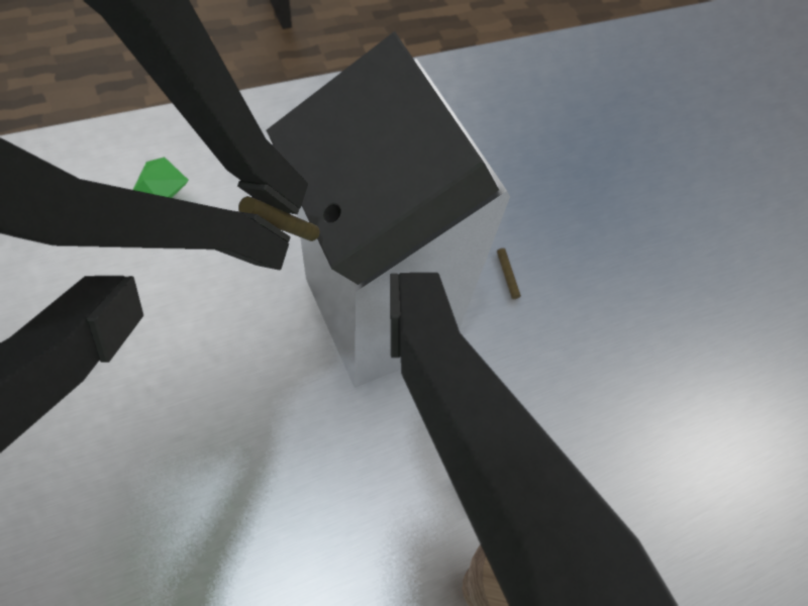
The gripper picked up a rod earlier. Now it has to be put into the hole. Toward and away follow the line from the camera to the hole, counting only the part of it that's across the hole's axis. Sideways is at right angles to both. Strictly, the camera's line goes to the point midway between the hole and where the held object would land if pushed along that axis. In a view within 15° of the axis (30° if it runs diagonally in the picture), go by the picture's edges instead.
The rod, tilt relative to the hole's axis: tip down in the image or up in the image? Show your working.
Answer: Tip at (312, 233)
30 mm back along its center line: (260, 211)
If it were straight, that would be at (263, 200)
The difference has a component of 11.1 px down in the image
At about 3.07 px/mm, that's 11.1 / 3.07 = 3.6 mm
Its rear end leans asin(3.6 / 30) = 7° that way, so its tip points up in the image
Final answer: Up
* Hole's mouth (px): (331, 213)
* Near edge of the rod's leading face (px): (318, 237)
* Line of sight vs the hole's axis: 38°
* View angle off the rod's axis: 36°
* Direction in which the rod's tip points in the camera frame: [0.40, 0.12, 0.91]
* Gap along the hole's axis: 7.0 mm
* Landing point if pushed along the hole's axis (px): (322, 239)
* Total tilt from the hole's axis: 8°
